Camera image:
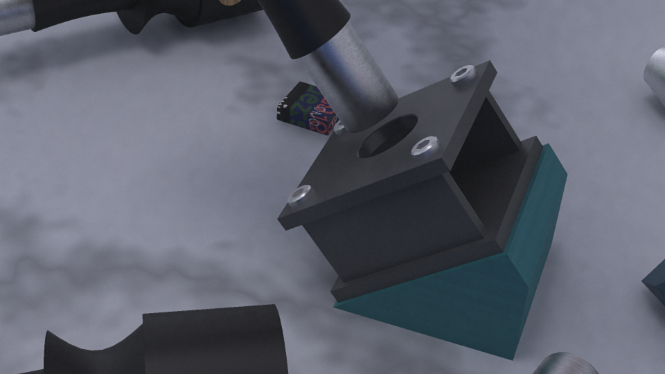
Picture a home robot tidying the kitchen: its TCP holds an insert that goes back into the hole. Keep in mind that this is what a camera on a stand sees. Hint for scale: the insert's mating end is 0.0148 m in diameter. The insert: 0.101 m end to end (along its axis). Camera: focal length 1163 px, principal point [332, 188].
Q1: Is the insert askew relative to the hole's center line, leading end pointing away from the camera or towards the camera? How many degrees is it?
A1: 0°
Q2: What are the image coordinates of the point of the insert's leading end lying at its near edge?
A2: [378, 122]
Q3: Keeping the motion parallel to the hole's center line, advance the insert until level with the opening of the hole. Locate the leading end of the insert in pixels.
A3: [387, 135]
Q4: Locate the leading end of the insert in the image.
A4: [373, 114]
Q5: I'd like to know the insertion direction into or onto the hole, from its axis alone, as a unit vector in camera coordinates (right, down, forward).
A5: [0.54, 0.77, 0.33]
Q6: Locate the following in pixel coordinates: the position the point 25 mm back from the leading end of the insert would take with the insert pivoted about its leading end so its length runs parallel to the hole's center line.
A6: [316, 29]
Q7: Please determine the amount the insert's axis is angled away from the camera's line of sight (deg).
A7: 72°
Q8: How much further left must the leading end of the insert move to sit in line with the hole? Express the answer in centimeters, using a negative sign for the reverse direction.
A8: 0.0
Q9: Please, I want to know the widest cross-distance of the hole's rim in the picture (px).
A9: 70 px
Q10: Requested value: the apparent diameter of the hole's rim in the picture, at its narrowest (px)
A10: 23 px
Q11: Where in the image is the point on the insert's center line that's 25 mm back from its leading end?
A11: [316, 29]
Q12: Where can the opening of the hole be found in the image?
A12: [387, 135]
